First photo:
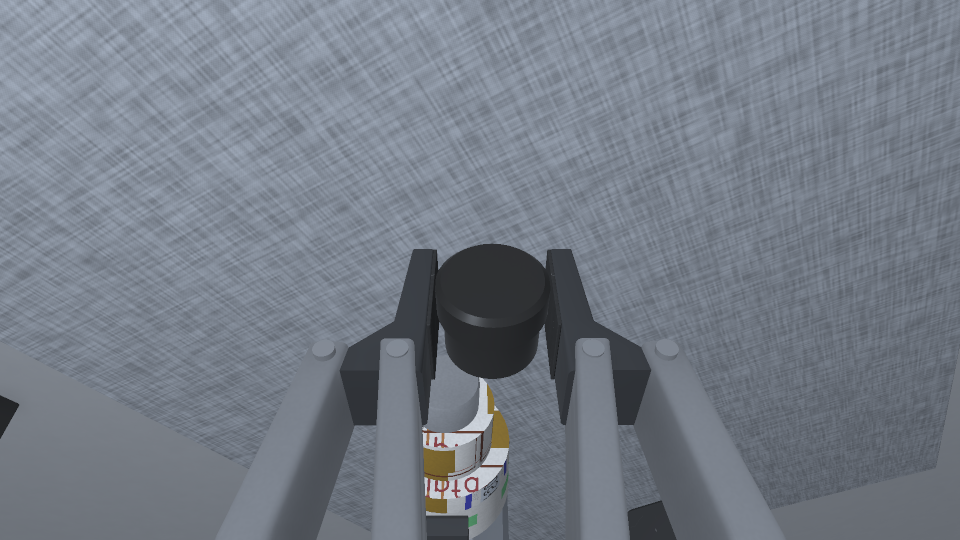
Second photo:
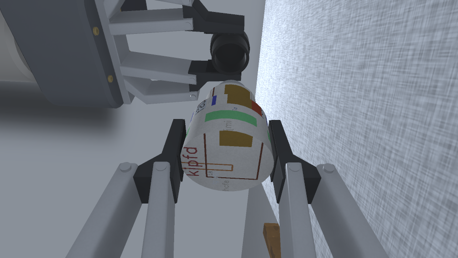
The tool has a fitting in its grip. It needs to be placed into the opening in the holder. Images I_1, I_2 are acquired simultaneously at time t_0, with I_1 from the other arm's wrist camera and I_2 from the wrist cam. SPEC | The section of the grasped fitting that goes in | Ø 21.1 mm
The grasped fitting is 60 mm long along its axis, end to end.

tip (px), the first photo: (444, 380)
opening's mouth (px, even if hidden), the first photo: (491, 340)
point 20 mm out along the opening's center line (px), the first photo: (490, 381)
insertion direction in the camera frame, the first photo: [0.00, -0.71, -0.70]
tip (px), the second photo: (231, 93)
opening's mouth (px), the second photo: (230, 58)
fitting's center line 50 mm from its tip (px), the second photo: (227, 149)
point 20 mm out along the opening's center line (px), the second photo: (230, 73)
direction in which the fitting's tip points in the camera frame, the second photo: [0.04, -0.68, 0.73]
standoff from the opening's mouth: 20.5 mm
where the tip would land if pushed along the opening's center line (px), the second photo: (230, 76)
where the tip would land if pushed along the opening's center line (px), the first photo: (441, 338)
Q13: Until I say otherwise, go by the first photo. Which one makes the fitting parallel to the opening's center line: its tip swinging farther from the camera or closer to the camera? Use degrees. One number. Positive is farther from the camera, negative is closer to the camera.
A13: -3.3
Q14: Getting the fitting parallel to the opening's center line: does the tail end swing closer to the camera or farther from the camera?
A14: farther
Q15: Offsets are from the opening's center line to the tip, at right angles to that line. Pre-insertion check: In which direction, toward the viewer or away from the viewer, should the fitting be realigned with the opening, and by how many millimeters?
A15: Toward the viewer, 1.2 mm
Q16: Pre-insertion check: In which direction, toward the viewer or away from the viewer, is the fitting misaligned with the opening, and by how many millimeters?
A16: Away from the viewer, 1.2 mm
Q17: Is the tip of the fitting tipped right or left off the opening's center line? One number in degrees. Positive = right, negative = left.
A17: 2.0
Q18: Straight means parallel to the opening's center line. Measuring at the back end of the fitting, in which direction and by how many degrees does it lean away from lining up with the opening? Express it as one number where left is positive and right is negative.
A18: +2.0°
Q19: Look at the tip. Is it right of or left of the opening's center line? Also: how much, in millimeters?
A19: left, 13.6 mm
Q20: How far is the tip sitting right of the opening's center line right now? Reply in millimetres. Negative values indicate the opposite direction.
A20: -13.6
